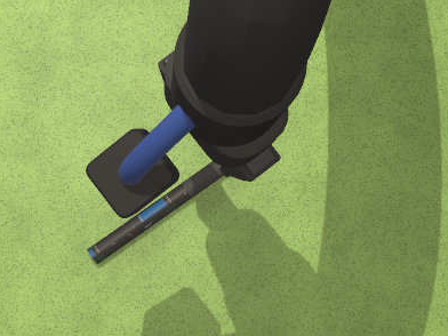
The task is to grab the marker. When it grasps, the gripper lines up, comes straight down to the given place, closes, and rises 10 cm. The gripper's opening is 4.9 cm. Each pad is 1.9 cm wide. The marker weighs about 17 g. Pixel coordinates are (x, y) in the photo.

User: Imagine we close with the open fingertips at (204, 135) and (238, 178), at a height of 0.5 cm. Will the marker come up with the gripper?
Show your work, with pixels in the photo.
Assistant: Way in: clear.
The fingers overlap it by 1.1 cm from their tips.
Width at the pads: 1.5 cm
Once gripped, the pads press on it head-on.
Weight: about 17 g
Center of mass: (158, 210), 6.8 cm horizontally from the middle of where it's gripped
The pads can hold that.
Answer: Yes.
